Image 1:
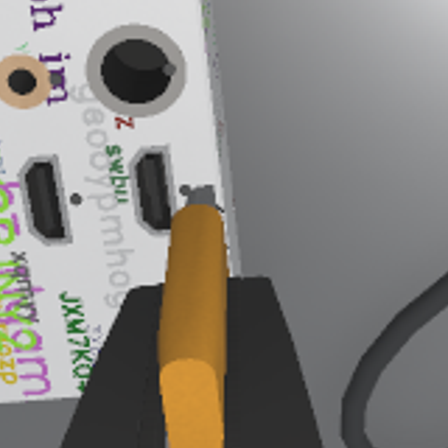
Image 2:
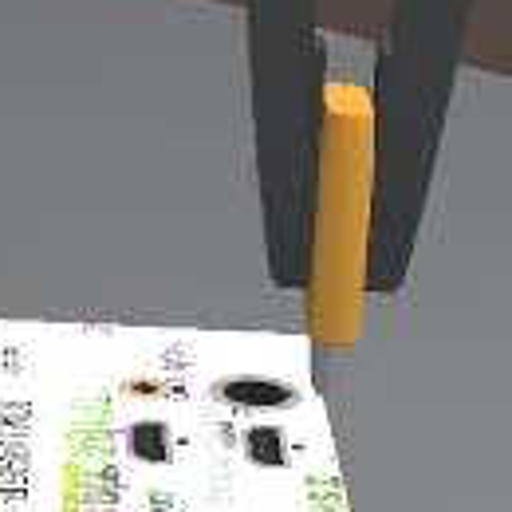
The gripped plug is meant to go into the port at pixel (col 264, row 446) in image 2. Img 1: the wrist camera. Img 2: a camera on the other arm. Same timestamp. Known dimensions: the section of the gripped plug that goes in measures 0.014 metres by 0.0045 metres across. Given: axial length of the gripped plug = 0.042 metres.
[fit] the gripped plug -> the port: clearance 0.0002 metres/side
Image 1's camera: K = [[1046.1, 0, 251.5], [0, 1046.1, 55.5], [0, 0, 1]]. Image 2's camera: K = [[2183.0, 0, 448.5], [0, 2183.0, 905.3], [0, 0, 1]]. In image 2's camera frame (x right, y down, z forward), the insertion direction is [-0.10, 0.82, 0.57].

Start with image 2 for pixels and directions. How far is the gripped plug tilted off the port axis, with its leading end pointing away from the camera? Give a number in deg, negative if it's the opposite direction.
0
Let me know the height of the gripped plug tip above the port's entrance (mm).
11.0
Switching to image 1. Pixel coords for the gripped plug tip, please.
(204, 225)
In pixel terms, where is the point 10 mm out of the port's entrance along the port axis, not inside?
(148, 224)
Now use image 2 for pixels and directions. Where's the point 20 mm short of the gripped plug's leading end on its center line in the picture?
(335, 252)
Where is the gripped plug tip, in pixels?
(325, 382)
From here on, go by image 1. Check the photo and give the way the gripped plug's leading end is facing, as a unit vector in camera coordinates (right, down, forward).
[-0.01, -0.37, 0.93]
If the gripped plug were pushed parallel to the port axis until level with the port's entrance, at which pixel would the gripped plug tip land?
(206, 190)
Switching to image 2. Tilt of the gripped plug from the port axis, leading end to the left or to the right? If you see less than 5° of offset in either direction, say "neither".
neither
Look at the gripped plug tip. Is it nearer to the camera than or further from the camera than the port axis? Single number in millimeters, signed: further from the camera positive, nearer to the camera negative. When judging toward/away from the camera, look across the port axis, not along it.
+0.4
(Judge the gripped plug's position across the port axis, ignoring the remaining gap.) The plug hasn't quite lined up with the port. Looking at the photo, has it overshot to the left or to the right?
It has overshot to the right.
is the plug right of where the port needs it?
yes
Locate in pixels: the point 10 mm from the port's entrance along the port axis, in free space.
(268, 384)
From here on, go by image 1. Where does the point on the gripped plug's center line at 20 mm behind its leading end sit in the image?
(199, 303)
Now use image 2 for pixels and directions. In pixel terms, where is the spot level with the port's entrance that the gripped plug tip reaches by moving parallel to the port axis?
(320, 449)
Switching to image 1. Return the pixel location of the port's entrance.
(153, 192)
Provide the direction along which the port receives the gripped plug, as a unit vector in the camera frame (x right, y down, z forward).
[-0.01, -0.37, 0.93]
